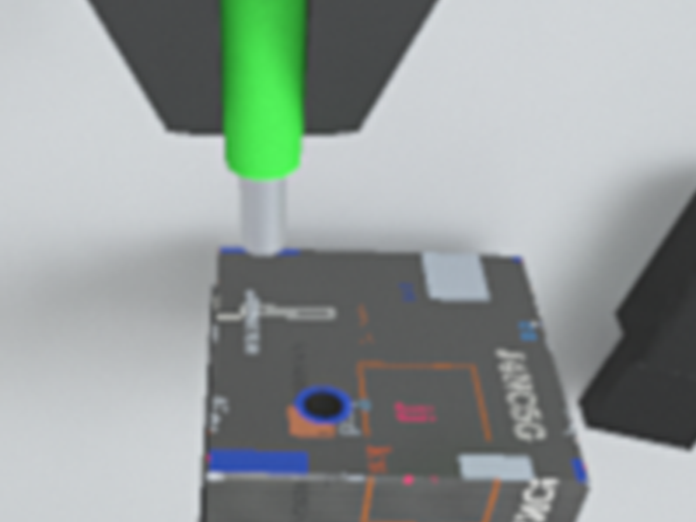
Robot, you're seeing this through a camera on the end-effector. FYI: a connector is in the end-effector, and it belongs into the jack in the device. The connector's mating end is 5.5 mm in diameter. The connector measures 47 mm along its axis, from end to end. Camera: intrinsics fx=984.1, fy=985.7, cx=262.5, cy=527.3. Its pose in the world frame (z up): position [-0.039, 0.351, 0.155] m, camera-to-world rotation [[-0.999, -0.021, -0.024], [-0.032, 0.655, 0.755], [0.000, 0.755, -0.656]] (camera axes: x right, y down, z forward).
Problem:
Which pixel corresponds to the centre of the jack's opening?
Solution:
(323, 405)
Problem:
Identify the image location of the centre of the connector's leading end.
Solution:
(262, 247)
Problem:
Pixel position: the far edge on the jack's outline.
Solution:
(324, 391)
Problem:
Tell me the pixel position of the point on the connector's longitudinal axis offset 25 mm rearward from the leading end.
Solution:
(262, 28)
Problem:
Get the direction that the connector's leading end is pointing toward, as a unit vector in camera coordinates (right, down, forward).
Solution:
[0.00, 0.66, 0.75]
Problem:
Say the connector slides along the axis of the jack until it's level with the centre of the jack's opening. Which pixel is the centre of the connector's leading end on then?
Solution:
(256, 432)
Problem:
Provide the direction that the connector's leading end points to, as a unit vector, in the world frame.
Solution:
[-0.03, 1.00, 0.00]
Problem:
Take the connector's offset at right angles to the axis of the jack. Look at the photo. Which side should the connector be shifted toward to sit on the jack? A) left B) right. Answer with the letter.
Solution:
B
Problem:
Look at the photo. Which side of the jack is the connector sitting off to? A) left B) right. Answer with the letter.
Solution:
A
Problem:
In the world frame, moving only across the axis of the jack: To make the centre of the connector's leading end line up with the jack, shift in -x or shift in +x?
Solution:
-x
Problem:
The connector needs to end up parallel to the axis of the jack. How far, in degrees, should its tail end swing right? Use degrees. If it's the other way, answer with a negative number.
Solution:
2
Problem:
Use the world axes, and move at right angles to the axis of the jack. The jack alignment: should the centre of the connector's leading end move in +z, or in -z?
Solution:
-z
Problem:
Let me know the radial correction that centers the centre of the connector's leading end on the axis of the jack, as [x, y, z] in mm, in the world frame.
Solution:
[-9.9, 0.0, -6.0]
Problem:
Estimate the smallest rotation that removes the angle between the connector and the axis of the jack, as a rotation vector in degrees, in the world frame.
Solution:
[0, 0, -2]
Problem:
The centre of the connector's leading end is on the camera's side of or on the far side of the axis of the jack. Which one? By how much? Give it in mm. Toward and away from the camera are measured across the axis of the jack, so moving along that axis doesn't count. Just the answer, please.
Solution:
camera's side, 6.7 mm
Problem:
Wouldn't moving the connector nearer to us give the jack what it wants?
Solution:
No
